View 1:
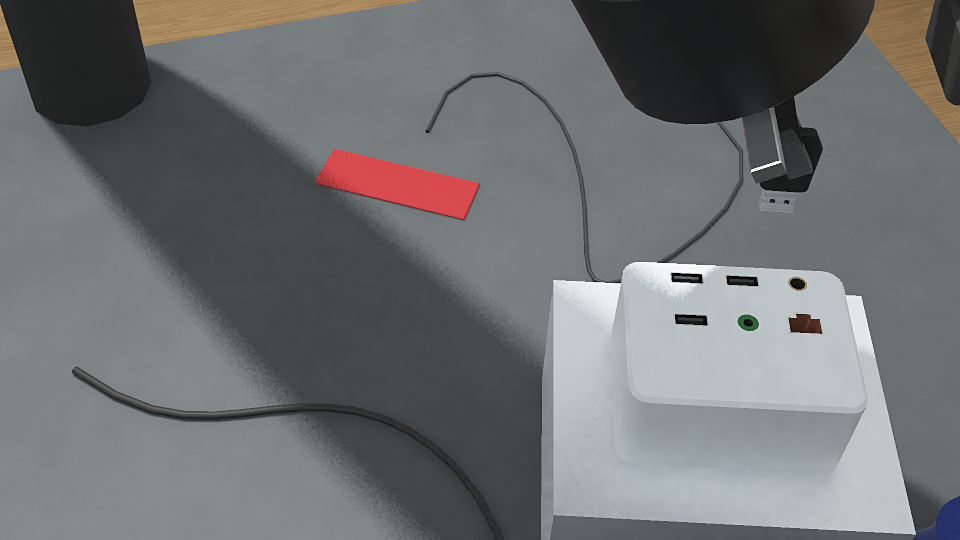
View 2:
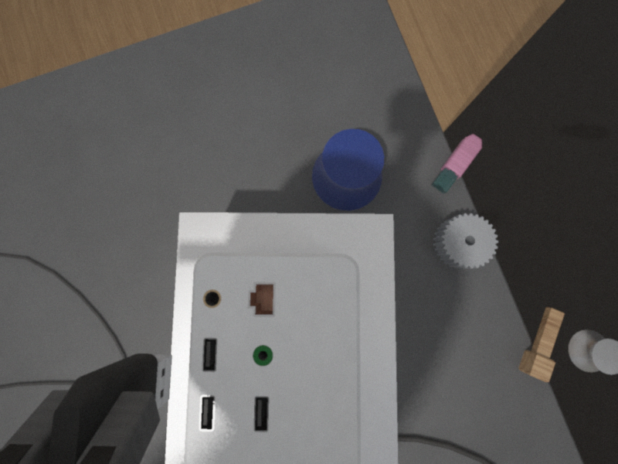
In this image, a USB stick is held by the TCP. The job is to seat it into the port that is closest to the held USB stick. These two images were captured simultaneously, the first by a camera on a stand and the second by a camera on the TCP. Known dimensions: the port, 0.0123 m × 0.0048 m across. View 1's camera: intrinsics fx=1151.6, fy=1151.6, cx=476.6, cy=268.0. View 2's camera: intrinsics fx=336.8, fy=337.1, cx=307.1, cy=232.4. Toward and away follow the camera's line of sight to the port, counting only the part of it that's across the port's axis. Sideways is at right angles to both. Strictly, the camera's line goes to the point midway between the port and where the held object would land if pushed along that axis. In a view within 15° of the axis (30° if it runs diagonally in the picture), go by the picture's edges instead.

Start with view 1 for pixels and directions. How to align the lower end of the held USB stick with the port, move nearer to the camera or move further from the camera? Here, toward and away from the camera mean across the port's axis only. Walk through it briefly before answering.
View 1: tip at (774, 207), port at (742, 281)
View 2: tip at (163, 376), port at (209, 354)
Let g be the gap along the axis, d the offset away from view 1's camera, and s the offset to the right in view 1
s ≈ 3.5 mm
In view 1 it looks 29.4 mm out along the axis: 0.68 g + 0.73 d = 29.4
In view 2 it looks -3.1 mm across the axis (down is positive): -0.84 d - 0.54 s = -3.1
Solving: g = 41.7 mm, d = 1.4 mm
Final answer: Nearer

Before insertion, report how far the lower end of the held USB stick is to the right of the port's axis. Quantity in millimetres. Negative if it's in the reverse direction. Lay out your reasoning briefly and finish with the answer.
Tip at (774, 207), port at (742, 281)
Gap along the axis ≈ 41.7 mm
Pushed straight in, it lands at (751, 280)
Its miss has a component of 9.0 px to the right
Scale that way ≈ 2.57 px/mm
Offset = 9.0 / 2.57 = 3.5 mm
Final answer: 3.5

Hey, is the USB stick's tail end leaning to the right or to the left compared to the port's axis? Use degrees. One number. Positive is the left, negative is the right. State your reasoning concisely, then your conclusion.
Tip at (774, 207)
30 mm back along its center line: (795, 148)
If it were straight, that would be at (793, 148)
The difference has a component of 2.0 px to the right
At about 2.92 px/mm, that's 2.0 / 2.92 = 0.7 mm
Its tail end leans asin(0.7 / 30) = 1° that way, so its tip points to the left
Final answer: -1
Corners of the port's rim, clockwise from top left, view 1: (726, 275), (757, 277), (758, 286), (727, 284)
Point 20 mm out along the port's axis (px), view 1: (752, 247)
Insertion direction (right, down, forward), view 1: [-0.03, 0.66, 0.75]
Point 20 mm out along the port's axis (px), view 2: (191, 368)
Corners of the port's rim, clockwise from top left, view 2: (204, 338), (216, 339), (215, 370), (203, 370)
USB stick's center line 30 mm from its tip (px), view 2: (94, 421)
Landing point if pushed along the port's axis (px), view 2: (209, 344)
